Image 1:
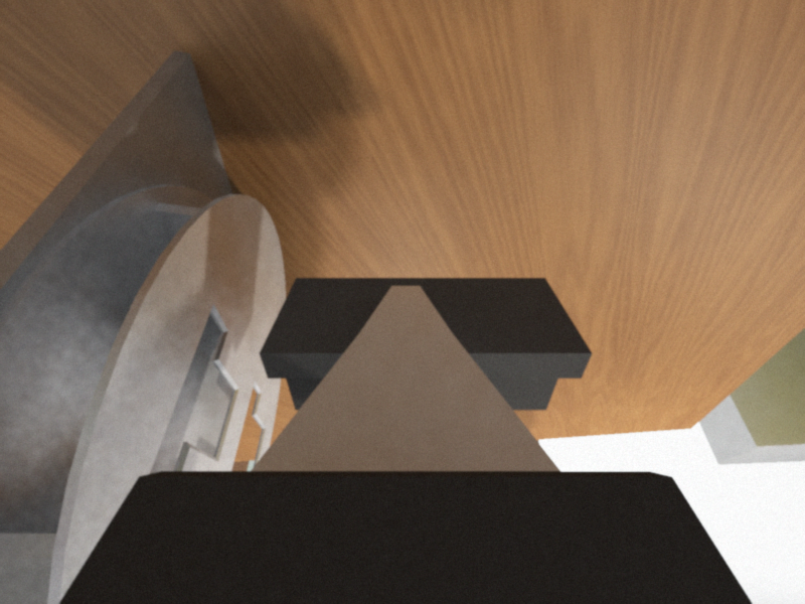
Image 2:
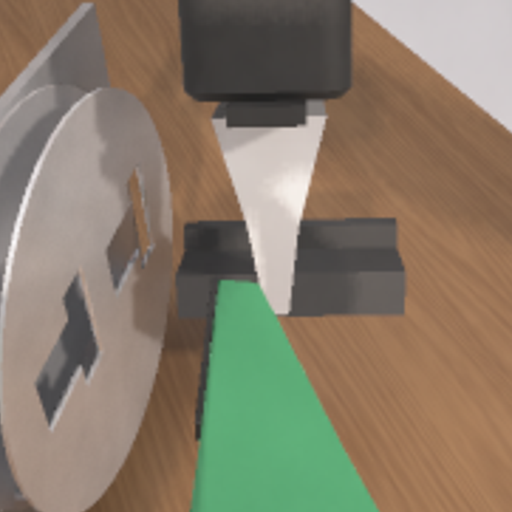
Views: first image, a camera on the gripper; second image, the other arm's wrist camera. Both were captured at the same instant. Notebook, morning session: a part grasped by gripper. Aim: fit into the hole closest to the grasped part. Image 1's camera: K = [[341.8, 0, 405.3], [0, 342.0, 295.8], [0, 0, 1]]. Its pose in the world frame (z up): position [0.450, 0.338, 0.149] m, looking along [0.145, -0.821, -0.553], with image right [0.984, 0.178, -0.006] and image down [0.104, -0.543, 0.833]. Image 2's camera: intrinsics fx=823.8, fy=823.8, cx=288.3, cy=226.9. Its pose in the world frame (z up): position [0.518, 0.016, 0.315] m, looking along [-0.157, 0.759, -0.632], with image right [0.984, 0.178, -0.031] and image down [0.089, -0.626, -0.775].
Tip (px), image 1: (292, 353)
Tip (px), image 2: (183, 279)
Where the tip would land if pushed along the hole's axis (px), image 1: (230, 348)
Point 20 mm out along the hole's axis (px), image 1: (285, 409)

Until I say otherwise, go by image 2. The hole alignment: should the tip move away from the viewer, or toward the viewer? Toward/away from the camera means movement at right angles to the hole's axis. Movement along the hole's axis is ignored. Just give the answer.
Toward

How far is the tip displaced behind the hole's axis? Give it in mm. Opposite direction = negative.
+11
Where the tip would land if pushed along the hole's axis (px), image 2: (136, 274)
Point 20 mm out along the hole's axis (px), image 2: (182, 242)
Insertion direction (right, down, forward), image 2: [-0.98, -0.09, 0.16]
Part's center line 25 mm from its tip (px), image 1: (370, 353)
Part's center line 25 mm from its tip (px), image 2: (249, 278)
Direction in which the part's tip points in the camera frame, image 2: [-1.00, 0.02, 0.02]

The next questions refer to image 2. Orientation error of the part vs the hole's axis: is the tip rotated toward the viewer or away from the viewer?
Toward
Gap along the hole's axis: 19 mm

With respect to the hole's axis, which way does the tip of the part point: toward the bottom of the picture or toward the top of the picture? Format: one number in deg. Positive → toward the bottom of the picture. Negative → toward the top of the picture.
+7
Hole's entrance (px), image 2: (130, 237)
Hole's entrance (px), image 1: (211, 405)

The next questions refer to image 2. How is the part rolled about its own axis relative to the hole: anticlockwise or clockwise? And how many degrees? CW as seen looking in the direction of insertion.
21 degrees clockwise

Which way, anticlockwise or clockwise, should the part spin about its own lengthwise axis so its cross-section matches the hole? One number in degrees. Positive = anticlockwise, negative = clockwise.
+21

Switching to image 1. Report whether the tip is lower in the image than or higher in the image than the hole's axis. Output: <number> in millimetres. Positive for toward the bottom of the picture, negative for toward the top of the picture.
-16

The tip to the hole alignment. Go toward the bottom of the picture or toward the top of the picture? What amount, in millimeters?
16 mm down
